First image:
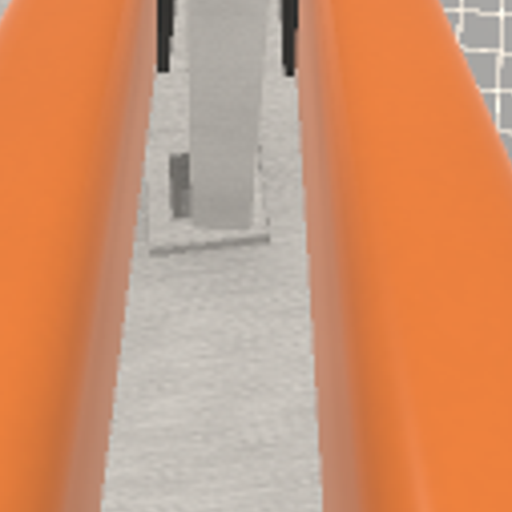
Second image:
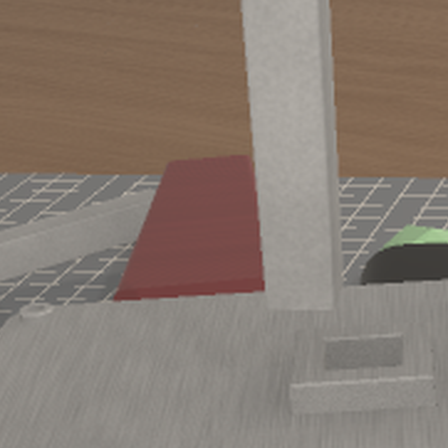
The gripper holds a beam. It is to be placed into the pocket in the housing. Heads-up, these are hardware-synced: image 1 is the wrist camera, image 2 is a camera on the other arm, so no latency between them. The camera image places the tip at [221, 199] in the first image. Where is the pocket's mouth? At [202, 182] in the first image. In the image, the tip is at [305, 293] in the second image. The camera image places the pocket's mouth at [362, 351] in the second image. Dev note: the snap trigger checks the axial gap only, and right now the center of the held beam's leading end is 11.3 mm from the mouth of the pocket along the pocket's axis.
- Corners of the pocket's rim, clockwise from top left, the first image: [168, 155], [232, 147], [238, 210], [172, 218]
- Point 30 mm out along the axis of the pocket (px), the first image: [184, 120]
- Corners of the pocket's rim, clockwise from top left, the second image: [324, 339], [400, 334], [401, 364], [322, 370]
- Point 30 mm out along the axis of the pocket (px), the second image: [345, 157]
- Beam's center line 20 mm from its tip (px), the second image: [296, 163]
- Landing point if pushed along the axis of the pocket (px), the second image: [313, 364]
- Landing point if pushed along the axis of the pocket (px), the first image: [227, 220]
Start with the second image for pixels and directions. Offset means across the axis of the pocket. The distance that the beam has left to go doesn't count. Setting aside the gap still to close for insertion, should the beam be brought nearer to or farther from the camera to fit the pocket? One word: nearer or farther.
farther
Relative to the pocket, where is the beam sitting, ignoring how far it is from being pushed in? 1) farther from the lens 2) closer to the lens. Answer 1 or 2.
2
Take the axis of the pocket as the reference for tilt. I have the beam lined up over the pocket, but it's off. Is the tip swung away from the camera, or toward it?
Away from the camera.
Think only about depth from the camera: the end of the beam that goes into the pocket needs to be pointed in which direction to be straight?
Toward the camera
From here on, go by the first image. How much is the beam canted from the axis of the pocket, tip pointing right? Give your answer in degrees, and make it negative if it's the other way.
-6
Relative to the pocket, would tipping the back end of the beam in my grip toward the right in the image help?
No
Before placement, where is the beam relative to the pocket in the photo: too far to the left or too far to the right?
It's too far to the right.
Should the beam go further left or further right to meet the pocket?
left
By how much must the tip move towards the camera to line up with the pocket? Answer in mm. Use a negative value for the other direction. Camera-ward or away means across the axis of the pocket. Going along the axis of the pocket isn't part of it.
-7.8
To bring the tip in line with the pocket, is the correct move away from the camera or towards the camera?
Away
